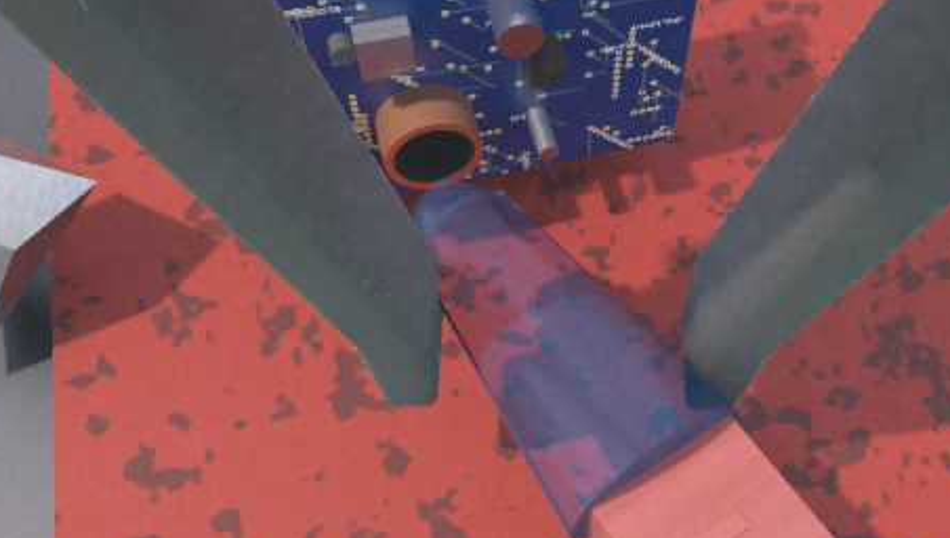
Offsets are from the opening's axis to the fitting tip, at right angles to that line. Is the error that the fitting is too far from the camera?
No

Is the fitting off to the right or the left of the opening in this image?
The left

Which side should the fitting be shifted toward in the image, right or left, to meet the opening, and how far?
Right, 1.1 mm

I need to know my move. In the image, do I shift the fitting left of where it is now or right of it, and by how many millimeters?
Right of it, 1.1 mm

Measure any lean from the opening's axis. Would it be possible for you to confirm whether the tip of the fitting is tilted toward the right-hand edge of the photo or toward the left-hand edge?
It is tilted toward the left-hand edge.

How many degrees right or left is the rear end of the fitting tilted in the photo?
20° right.

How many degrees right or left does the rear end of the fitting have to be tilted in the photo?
20° left.
